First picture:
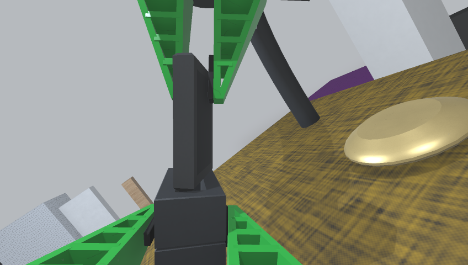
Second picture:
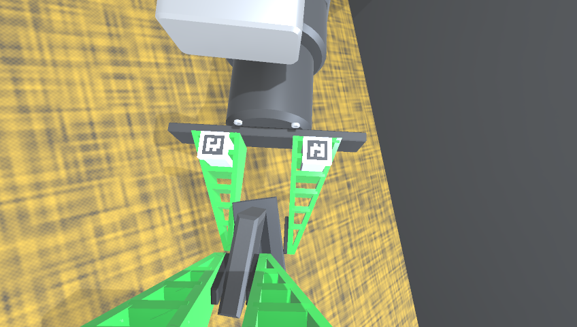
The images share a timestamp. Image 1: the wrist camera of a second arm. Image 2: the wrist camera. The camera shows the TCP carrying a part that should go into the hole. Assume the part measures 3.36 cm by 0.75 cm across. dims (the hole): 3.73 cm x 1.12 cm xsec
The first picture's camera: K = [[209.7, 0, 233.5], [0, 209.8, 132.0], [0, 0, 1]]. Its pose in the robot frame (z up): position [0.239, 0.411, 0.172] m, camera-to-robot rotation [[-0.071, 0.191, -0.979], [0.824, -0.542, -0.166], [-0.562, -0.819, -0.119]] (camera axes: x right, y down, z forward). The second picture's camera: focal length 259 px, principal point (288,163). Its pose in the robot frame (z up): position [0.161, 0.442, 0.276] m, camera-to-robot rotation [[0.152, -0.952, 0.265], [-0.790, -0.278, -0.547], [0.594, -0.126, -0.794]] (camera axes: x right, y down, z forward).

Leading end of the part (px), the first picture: (196,179)
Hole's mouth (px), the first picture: (190,178)
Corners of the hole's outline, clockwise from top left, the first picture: (179,169), (200,168), (206,190), (174,192)
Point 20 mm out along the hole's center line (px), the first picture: (190,133)
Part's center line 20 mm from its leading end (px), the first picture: (196,132)
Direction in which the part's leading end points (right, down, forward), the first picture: [-0.01, 1.00, 0.04]
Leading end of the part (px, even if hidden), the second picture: (253,239)
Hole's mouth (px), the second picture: (259,247)
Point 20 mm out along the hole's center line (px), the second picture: (255,256)
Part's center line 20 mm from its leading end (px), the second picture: (248,247)
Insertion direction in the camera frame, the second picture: [-0.03, 0.11, 0.99]
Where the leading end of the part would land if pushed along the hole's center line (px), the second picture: (253,239)
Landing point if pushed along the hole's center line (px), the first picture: (196,180)

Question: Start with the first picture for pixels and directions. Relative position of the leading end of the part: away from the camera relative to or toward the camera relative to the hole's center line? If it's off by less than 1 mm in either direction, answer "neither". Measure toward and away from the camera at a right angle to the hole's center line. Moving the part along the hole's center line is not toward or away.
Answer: Toward

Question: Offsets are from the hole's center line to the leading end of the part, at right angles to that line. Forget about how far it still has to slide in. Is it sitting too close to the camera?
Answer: Yes

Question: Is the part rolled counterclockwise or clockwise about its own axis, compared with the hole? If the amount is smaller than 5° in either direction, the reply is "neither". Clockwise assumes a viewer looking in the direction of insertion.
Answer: Clockwise

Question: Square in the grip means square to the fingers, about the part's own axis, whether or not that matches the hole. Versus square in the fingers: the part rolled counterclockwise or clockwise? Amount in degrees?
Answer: 8° clockwise

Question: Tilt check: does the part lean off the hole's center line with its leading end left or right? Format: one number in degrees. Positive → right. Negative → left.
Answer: 0

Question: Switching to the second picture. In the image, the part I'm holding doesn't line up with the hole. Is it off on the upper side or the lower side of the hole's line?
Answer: upper

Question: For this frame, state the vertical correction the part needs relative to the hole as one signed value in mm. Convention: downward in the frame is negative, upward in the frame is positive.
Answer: -4 mm
